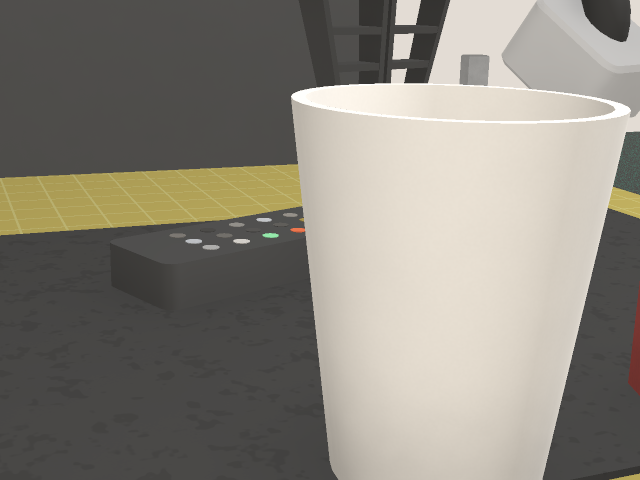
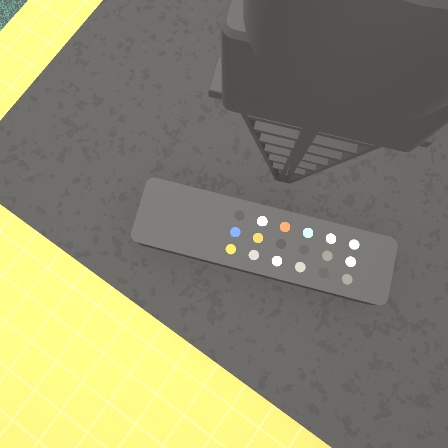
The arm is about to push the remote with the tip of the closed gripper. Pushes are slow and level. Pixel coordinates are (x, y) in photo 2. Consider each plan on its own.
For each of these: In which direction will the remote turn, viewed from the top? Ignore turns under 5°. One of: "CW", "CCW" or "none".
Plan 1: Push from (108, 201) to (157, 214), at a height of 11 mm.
none
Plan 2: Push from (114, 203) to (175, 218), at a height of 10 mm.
none
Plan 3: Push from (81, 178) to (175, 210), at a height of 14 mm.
none
